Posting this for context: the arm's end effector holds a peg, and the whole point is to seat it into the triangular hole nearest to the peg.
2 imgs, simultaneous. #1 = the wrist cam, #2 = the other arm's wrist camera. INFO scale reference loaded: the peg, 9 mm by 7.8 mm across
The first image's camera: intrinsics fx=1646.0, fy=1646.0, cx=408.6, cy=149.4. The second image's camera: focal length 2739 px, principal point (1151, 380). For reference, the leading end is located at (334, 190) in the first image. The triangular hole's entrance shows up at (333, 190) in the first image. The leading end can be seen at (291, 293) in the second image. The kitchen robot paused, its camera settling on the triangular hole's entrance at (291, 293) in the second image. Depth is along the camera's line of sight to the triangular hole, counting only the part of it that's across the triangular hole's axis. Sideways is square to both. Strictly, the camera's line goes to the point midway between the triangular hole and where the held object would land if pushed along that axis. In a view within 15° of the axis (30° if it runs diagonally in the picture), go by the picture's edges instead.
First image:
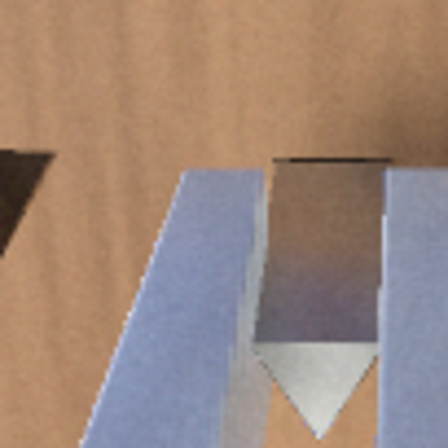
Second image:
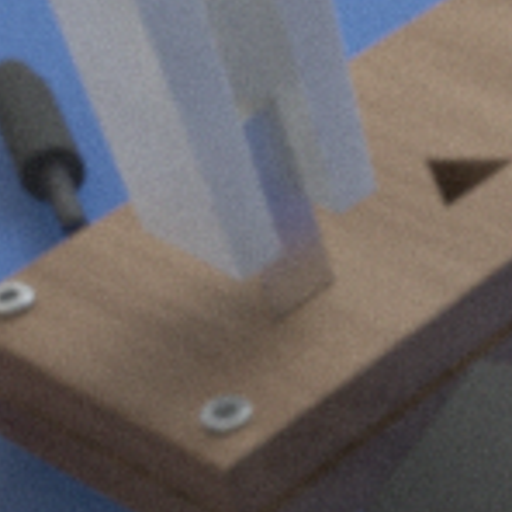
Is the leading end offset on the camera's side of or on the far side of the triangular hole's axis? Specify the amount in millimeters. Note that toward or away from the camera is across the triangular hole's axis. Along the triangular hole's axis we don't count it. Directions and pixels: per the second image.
Camera's side, 0.1 mm
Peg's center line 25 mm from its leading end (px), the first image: (318, 373)
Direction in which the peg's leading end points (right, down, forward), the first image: [0.00, -0.45, 0.89]
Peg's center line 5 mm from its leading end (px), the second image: (279, 258)
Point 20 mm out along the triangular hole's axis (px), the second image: (245, 151)
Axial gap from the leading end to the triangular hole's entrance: 0.2 mm
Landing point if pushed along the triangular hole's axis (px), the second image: (291, 294)
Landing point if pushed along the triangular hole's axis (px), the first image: (334, 189)
